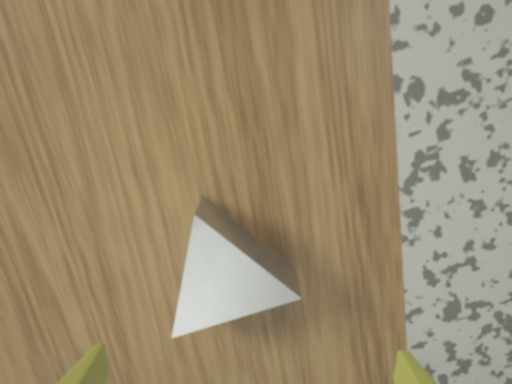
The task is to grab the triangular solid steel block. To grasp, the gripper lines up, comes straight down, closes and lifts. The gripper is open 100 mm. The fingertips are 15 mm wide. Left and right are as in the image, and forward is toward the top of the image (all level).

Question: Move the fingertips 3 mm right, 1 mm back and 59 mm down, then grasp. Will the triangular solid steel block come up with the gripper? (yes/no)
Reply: yes
